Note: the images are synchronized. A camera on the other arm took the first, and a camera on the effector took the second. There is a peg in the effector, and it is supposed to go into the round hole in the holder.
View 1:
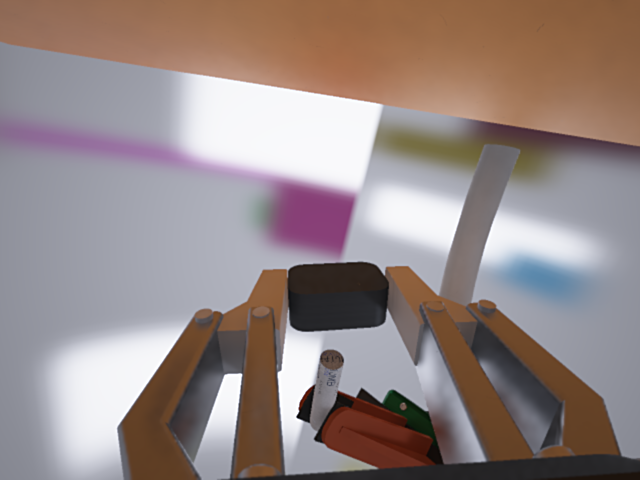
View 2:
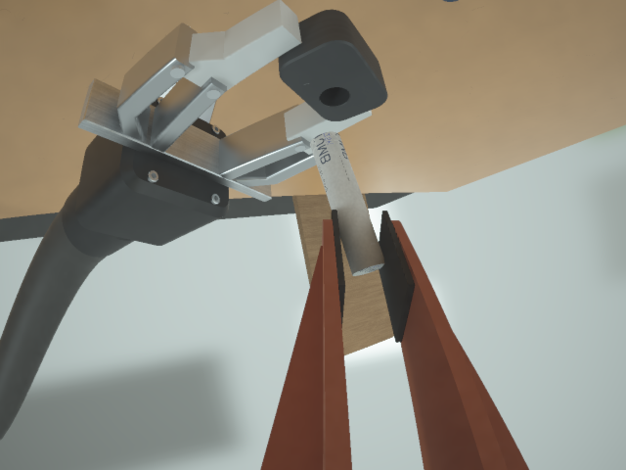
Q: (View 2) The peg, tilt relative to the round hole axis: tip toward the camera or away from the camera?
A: Toward
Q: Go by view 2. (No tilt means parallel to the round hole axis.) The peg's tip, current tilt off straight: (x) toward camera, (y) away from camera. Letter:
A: x
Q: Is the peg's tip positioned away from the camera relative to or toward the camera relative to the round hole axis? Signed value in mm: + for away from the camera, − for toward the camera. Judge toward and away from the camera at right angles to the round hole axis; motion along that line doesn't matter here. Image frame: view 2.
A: 0
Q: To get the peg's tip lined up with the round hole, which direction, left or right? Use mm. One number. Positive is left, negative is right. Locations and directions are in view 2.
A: -5
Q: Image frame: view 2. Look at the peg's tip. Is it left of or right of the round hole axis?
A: Left
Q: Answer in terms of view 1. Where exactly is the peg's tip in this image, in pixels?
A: (331, 359)
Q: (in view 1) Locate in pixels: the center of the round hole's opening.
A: (326, 316)
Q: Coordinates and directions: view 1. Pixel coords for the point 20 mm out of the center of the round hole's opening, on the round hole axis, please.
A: (326, 357)
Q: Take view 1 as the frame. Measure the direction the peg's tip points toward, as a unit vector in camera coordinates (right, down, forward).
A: [0.12, -0.88, -0.47]
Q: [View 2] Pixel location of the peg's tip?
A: (325, 141)
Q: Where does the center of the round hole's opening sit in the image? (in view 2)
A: (334, 97)
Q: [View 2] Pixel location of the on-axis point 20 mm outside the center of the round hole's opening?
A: (342, 146)
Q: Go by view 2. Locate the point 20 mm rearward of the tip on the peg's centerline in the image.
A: (344, 196)
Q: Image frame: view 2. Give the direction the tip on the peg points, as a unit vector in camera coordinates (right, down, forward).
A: [-0.27, -0.92, 0.28]
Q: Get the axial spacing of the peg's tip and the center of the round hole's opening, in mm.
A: 17
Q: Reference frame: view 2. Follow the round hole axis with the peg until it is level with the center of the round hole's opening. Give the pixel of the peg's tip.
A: (319, 100)
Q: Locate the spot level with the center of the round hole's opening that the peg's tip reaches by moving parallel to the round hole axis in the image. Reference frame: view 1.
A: (332, 323)
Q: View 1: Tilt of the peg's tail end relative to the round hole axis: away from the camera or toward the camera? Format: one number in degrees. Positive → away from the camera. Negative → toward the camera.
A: 8.3
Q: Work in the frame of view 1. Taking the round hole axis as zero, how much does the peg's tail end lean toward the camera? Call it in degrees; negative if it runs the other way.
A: -8.3
